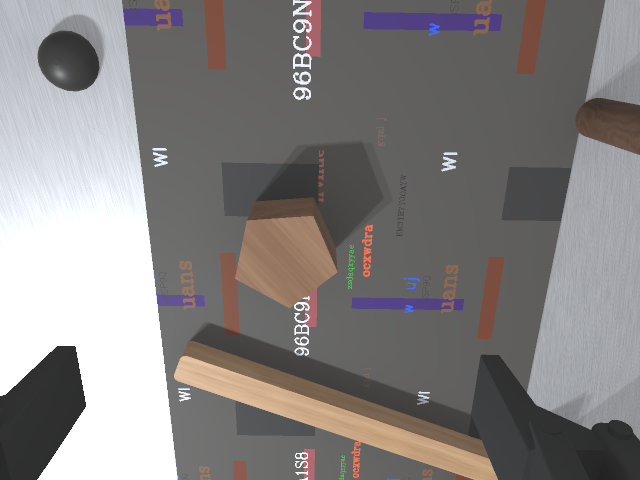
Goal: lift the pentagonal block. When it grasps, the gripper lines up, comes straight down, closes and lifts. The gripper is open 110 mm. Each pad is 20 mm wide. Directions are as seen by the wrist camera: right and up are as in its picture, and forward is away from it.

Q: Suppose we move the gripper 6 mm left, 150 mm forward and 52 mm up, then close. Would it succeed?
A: Yes

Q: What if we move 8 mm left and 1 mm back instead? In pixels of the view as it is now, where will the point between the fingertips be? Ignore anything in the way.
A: (248, 382)

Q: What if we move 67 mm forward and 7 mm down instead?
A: (292, 352)
